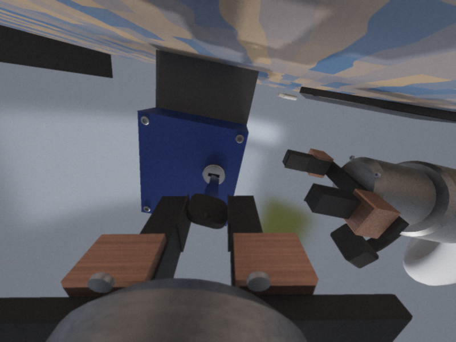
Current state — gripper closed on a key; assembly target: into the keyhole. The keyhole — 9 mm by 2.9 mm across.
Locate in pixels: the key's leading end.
[213, 177]
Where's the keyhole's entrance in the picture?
[213, 175]
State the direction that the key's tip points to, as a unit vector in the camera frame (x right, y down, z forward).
[-0.01, -0.43, 0.90]
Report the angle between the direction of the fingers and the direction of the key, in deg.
0 degrees
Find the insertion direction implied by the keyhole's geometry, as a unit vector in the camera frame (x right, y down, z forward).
[0.04, -0.42, 0.91]
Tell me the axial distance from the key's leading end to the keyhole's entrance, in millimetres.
7.0 mm
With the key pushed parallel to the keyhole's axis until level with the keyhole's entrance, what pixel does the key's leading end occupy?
[214, 172]
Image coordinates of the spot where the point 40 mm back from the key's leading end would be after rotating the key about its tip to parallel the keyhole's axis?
[204, 211]
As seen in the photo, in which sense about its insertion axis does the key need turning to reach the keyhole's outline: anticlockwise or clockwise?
anticlockwise
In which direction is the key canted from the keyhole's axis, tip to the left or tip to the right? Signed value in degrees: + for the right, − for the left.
-3
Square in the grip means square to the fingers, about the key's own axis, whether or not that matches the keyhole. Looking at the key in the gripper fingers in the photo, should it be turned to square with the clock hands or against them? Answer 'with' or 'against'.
against
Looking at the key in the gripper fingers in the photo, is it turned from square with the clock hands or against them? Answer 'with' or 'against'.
with
